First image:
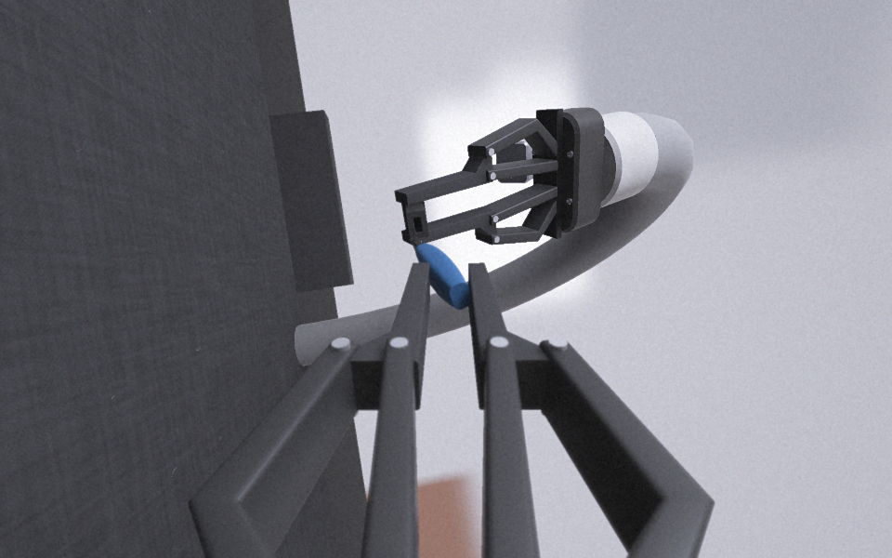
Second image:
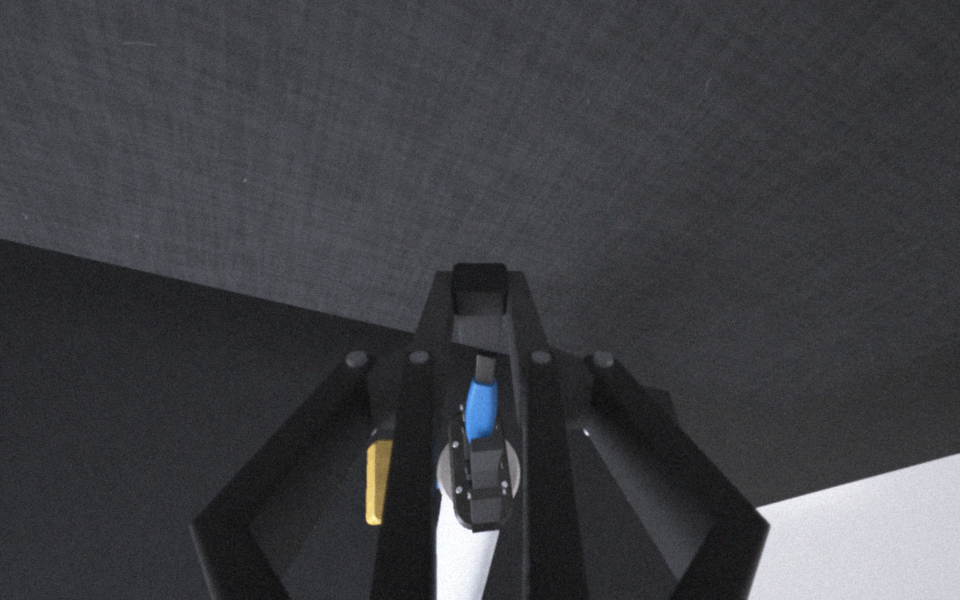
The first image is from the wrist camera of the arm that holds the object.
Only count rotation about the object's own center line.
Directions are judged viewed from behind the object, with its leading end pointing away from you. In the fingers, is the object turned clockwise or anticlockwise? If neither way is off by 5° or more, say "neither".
anticlockwise
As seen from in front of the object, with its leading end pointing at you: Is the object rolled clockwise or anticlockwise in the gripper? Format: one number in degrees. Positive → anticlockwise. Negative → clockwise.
-19
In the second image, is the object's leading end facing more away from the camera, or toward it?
toward
